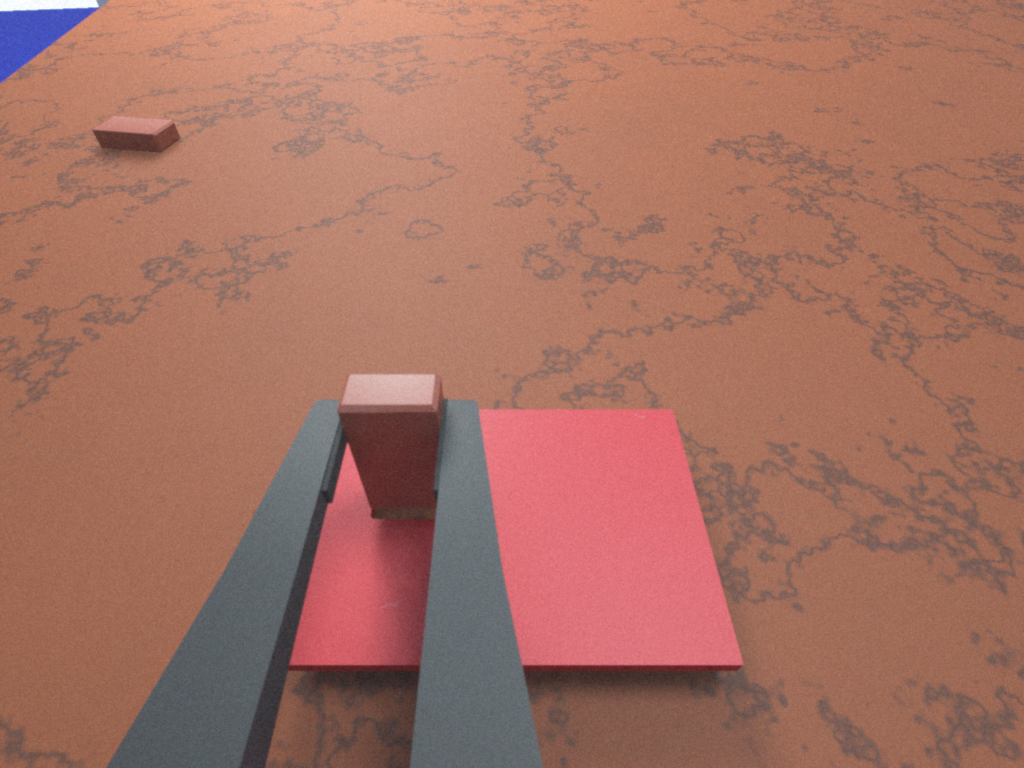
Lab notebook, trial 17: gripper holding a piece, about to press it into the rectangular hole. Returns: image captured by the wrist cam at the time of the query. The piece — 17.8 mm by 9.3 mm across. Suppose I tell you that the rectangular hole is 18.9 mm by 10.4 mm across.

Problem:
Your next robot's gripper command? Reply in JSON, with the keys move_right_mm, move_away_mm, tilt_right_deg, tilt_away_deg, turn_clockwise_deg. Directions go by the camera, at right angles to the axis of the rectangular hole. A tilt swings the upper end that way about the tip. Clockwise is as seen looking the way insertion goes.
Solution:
{"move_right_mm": 0.0, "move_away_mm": 0.1, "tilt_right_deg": 0, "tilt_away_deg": 0, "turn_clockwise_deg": 0}

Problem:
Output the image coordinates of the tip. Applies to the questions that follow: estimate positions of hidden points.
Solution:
[412, 492]

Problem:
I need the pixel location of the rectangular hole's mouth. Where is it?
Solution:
[414, 498]

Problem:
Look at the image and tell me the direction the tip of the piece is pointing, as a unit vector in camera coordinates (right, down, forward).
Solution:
[0.00, 0.69, 0.72]

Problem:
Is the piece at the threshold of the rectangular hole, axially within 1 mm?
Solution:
No

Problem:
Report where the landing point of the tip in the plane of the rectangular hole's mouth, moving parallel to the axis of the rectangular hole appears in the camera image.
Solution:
[414, 499]

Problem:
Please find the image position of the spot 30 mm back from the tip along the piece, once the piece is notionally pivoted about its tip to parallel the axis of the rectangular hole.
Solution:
[393, 405]
